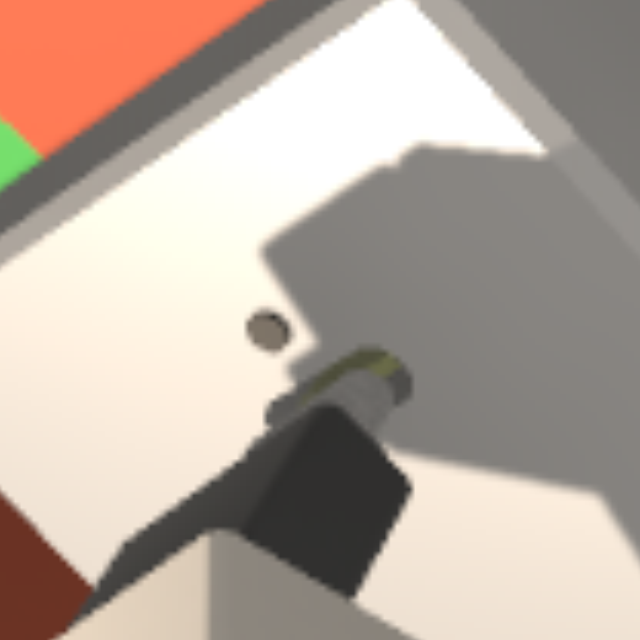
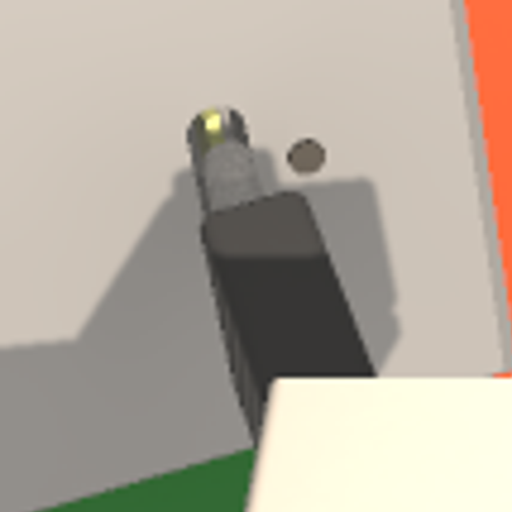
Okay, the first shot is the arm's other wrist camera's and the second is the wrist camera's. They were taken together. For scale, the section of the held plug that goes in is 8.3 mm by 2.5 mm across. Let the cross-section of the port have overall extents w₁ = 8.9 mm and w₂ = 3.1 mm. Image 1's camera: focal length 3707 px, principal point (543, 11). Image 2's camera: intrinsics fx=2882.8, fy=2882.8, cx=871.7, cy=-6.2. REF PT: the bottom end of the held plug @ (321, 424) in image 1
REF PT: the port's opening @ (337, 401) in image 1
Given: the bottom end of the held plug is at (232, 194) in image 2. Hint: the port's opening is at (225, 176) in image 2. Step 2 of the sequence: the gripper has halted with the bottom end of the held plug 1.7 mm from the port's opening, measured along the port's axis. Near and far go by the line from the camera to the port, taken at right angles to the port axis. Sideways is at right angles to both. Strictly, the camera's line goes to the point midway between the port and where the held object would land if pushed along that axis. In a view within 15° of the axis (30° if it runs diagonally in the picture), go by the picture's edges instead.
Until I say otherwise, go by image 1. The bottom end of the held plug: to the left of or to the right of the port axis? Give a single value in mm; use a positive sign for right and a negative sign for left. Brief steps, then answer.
Tip at (321, 424), port at (337, 401)
Gap along the axis ≈ 1.7 mm
Pushed straight in, it lands at (338, 400)
Its miss has a component of 0.2 px right
Scale that way ≈ 23.13 px/mm
Offset = 0.2 / 23.13 = 0.0 mm
Final answer: 0.0
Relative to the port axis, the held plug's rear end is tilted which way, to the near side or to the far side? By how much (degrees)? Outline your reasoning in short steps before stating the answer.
Tip at (321, 424)
10 mm back along its center line: (243, 554)
If it were straight, that would be at (216, 573)
The difference has a component of 28.1 px to the near side
At about 16.04 px/mm, that's 28.1 / 16.04 = 1.8 mm
Its rear end leans asin(1.8 / 10) = 10° that way, so its tip points to the far side
Final answer: Near side, 10 degrees
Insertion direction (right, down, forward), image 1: [0.38, -0.52, 0.76]
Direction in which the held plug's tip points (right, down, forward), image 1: [0.26, -0.43, 0.86]
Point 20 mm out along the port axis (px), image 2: (314, 399)
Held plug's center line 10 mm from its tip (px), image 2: (282, 327)
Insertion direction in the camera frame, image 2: [-0.39, -0.48, 0.79]
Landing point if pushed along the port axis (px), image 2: (226, 177)
